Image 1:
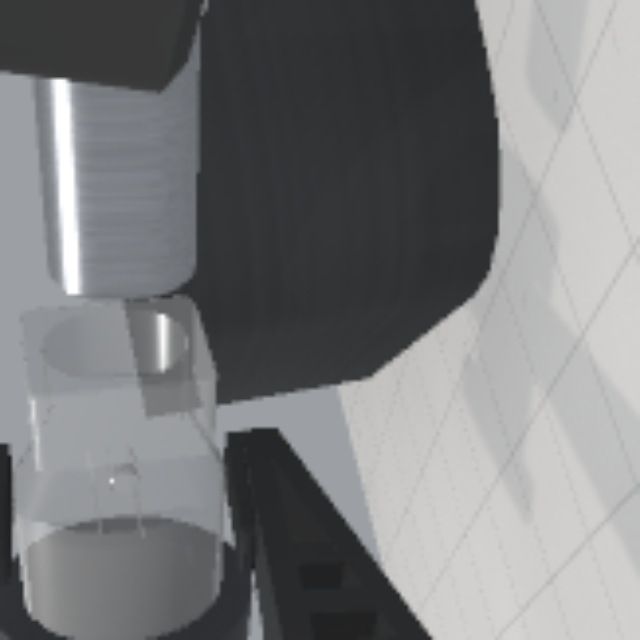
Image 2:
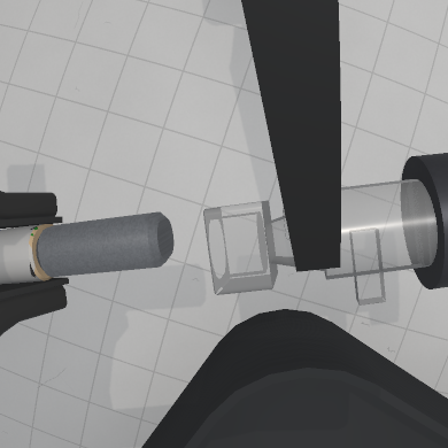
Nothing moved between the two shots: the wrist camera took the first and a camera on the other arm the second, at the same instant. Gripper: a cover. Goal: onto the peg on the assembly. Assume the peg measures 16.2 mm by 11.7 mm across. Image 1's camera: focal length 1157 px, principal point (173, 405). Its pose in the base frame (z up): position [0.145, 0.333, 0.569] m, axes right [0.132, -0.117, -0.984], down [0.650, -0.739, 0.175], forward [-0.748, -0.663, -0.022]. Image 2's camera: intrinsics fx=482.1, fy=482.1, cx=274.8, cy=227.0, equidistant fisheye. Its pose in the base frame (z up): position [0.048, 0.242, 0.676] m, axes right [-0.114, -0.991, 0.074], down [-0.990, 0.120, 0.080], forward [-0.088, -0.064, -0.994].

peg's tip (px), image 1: (122, 276)
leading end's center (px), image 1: (115, 343)
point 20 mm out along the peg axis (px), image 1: (126, 412)
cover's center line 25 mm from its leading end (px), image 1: (120, 493)
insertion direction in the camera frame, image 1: [0.00, -0.76, -0.66]
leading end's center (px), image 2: (217, 247)
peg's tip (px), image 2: (166, 238)
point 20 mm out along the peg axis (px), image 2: (254, 228)
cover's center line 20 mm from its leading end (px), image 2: (309, 236)
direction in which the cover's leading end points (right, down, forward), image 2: [-0.99, 0.12, 0.06]
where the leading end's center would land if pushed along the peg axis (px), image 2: (166, 252)
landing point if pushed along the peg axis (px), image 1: (112, 261)

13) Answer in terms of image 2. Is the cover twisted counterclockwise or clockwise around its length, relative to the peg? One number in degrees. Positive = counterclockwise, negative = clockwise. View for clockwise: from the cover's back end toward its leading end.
-5

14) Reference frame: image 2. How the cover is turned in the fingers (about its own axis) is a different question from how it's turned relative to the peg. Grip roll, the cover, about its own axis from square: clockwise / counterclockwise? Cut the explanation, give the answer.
clockwise

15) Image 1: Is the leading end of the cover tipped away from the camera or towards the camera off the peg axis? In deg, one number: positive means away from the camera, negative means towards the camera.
1
